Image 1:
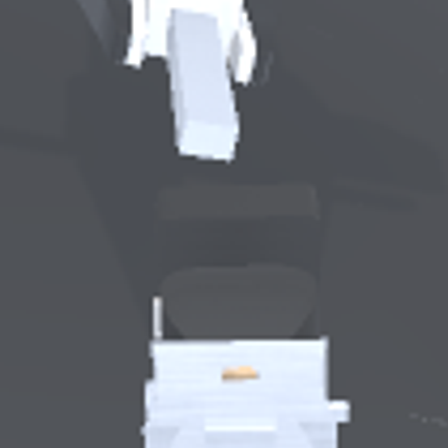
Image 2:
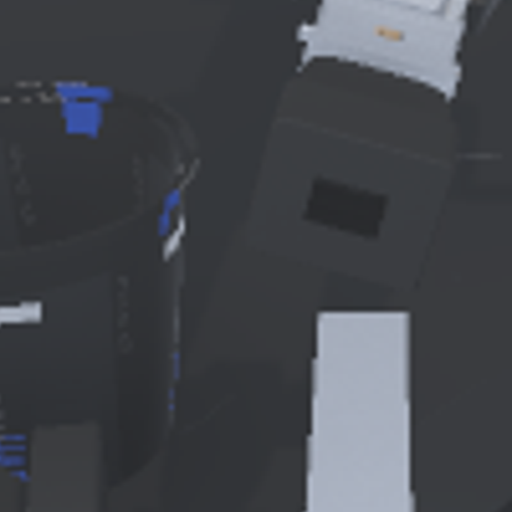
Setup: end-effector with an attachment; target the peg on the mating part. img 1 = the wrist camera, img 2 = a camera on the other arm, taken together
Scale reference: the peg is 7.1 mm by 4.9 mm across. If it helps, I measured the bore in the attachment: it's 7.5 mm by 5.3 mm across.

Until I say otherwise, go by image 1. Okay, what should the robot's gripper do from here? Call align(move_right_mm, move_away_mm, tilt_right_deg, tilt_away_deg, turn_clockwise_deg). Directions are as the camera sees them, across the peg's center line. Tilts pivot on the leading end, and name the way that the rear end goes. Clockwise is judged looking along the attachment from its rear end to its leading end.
align(-1.4, -1.3, 4, 6, 14)

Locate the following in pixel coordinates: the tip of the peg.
(208, 140)

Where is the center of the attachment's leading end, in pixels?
(237, 245)

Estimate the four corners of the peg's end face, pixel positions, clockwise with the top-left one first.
(186, 120), (239, 128), (231, 160), (178, 153)

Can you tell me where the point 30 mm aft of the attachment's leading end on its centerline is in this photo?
(240, 399)

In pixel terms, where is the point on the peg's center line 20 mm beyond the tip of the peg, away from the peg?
(222, 224)

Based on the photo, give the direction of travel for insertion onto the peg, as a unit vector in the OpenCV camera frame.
[-0.09, -0.51, 0.85]

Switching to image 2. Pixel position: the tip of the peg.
(362, 336)

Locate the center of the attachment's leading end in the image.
(346, 208)

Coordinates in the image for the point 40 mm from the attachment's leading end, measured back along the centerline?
(389, 25)

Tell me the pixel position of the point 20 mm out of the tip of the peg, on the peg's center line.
(364, 217)

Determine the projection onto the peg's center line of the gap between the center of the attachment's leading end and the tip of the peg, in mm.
23.0 mm

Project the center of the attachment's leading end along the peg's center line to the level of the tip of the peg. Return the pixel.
(340, 343)

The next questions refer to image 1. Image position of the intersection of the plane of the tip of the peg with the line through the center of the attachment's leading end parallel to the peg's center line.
(220, 147)

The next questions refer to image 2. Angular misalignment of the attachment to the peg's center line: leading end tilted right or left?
Left

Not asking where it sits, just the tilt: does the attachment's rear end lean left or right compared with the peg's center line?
Right
